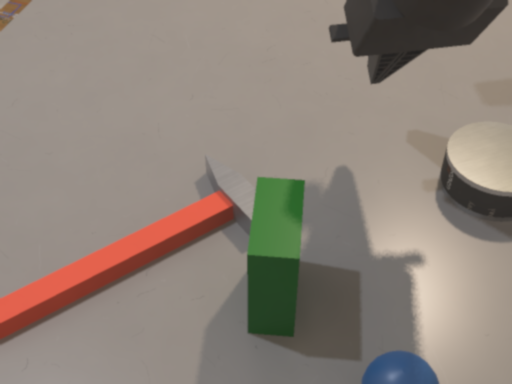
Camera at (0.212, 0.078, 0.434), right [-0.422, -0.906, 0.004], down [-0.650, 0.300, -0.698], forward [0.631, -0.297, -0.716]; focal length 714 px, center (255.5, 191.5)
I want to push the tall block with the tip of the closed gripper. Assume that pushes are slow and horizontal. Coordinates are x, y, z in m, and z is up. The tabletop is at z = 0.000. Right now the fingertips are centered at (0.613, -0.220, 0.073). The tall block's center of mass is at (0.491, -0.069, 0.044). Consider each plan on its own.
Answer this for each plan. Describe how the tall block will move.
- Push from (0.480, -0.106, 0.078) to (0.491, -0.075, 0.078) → It starts to tip over.
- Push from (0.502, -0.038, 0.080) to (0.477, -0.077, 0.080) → It starts to tip over.
